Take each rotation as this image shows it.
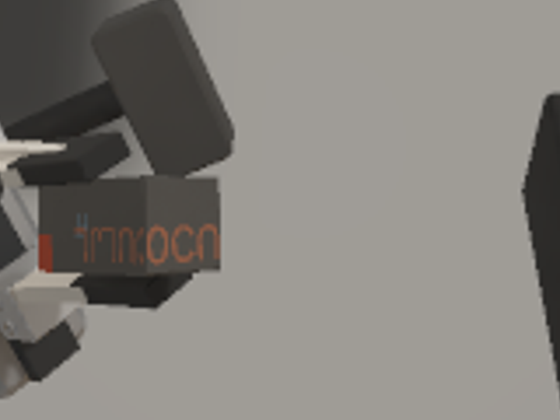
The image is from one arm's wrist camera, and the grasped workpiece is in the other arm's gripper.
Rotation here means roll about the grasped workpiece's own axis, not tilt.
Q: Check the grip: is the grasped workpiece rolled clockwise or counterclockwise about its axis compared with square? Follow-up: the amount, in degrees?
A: 31° clockwise
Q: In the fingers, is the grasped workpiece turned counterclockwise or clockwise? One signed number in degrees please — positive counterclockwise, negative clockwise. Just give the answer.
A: -31
